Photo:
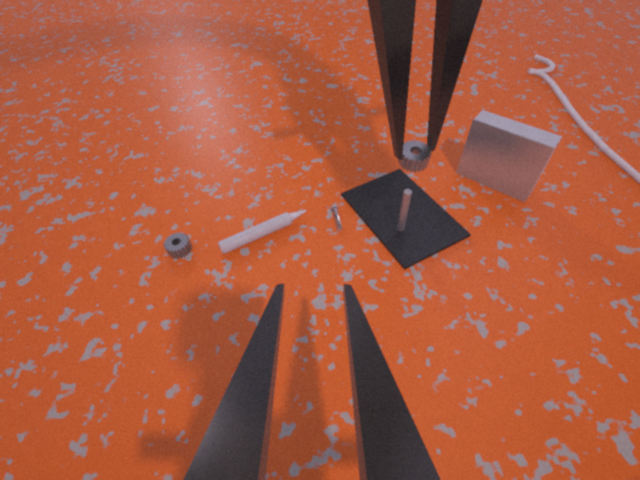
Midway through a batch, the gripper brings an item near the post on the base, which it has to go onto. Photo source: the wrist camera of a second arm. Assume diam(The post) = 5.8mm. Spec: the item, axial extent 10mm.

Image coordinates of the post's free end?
(407, 191)
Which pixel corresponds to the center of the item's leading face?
(412, 161)
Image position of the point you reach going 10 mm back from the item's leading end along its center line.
(415, 150)
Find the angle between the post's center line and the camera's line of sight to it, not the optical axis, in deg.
47°
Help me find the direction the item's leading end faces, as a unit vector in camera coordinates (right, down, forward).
[0.02, 0.56, 0.83]
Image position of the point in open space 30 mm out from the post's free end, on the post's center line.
(414, 158)
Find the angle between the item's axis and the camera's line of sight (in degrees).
47°
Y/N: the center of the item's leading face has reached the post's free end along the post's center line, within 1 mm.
No
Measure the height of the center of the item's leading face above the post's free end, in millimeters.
26.9 mm
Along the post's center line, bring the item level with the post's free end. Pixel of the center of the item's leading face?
(407, 190)
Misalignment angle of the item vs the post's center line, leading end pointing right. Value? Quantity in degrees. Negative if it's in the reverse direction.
-3
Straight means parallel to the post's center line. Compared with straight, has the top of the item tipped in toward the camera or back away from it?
It has tipped 4 degrees in toward the camera.
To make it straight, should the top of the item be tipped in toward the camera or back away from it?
It should be tipped 4 degrees back away from the camera.
